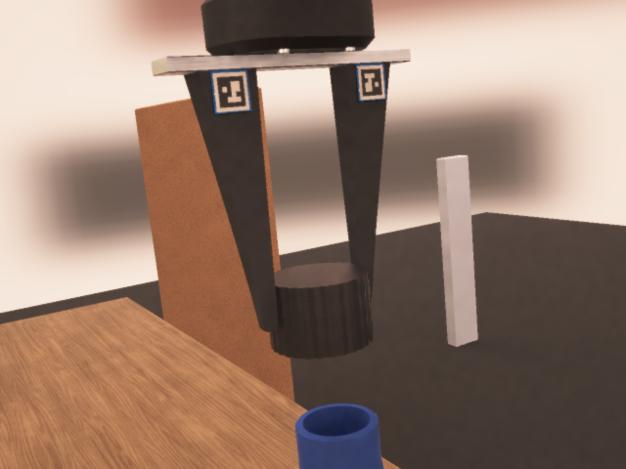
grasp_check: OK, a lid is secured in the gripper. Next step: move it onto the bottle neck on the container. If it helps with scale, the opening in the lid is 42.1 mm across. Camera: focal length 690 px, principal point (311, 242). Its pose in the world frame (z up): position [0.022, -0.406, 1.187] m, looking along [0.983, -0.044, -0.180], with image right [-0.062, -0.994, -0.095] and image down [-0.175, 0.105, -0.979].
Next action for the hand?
Shift the lid 3.1 mm right and 10.1 mm away from the camera. Then push it straight on.

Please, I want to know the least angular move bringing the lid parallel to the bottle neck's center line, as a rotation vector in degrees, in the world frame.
[0, 0, 0]

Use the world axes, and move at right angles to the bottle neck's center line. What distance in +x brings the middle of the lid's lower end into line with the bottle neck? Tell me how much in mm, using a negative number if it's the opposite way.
9.9

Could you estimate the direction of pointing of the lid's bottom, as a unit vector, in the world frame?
[0.00, 0.00, -1.00]
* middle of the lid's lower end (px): (322, 340)
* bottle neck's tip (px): (336, 420)
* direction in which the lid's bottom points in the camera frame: [0.10, 0.98, 0.18]
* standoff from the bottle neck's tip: 44.7 mm
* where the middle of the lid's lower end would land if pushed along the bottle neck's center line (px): (330, 430)
